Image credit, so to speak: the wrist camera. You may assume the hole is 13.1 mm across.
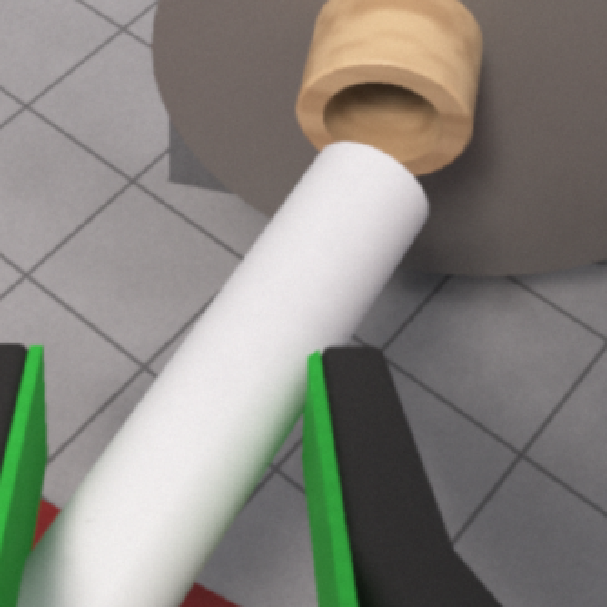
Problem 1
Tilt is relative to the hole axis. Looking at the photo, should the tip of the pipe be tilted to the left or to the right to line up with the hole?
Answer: To the left.
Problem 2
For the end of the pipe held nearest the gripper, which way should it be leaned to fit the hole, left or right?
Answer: right
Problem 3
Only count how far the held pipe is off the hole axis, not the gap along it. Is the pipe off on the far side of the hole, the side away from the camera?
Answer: No
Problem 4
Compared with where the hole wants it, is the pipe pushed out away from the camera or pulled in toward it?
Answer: Pulled in
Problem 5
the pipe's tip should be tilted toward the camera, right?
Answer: no
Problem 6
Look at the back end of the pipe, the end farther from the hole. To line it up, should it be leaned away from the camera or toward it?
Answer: Toward it
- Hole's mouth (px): [382, 123]
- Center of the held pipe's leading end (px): [371, 188]
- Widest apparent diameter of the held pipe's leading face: 125 px
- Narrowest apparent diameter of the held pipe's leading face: 70 px
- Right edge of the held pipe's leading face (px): [427, 215]
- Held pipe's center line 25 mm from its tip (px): [248, 368]
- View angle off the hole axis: 49 degrees
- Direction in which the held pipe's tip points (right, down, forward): [0.54, -0.65, 0.53]
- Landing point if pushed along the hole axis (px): [384, 115]
